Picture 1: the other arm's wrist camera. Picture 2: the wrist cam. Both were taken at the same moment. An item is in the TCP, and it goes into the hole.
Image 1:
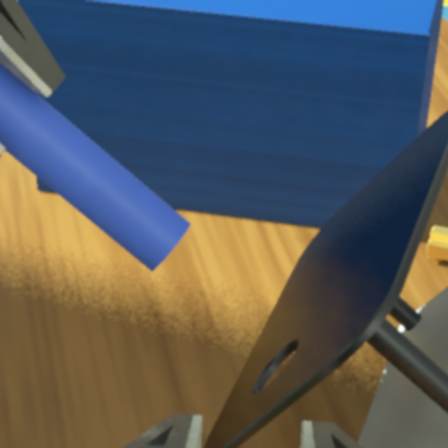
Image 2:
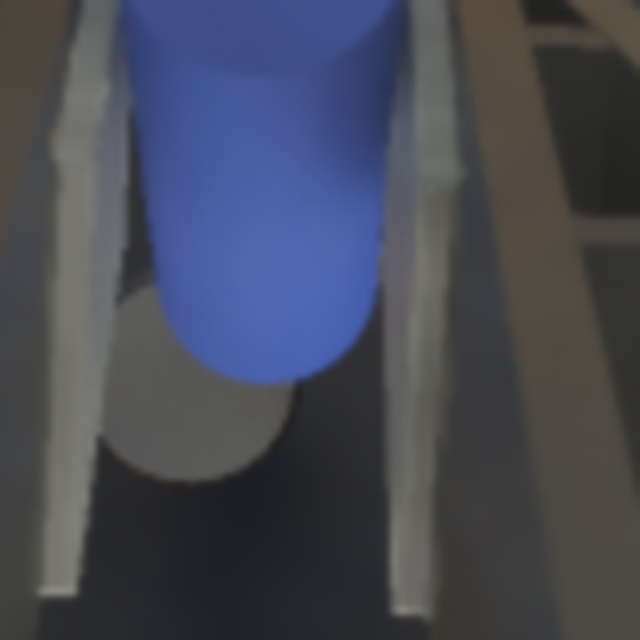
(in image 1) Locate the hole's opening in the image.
(275, 366)
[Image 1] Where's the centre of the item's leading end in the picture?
(170, 247)
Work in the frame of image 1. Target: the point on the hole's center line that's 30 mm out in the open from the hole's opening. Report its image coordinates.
(154, 262)
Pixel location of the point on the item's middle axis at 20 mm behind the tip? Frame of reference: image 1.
(85, 176)
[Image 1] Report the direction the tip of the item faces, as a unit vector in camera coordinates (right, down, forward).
[0.76, 0.61, 0.22]
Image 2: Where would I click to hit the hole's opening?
(188, 375)
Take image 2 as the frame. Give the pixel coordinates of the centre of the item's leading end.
(266, 274)
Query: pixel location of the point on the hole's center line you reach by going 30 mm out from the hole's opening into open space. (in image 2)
(186, 271)
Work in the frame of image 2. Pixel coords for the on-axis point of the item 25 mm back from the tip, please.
(264, 166)
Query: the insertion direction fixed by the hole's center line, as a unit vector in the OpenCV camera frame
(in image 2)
[0.02, 0.26, 0.97]
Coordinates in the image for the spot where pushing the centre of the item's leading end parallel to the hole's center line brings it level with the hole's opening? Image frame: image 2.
(259, 376)
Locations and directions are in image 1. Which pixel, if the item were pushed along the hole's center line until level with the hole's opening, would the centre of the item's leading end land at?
(288, 349)
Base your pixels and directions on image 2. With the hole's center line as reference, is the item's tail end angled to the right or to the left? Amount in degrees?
1 deg left
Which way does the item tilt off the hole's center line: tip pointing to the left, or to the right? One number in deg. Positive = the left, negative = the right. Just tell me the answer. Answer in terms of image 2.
-1
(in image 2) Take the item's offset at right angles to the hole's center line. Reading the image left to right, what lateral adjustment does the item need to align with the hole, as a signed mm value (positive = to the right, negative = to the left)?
-4 mm
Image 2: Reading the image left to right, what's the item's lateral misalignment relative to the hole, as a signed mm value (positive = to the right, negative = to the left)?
+4 mm
